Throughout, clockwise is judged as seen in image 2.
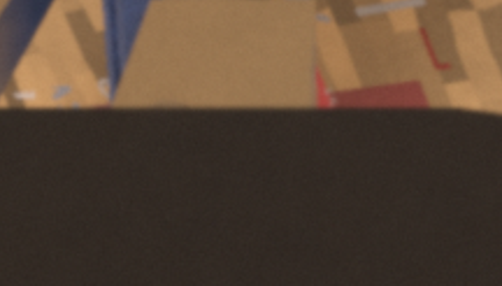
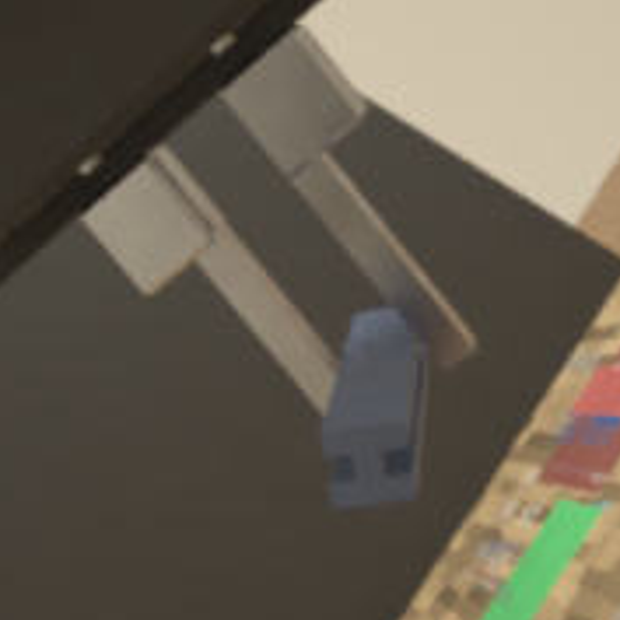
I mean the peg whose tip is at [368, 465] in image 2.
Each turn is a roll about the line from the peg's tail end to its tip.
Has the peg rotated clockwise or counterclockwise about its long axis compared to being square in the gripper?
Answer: Clockwise
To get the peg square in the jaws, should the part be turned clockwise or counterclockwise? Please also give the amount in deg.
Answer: 29 degrees counterclockwise
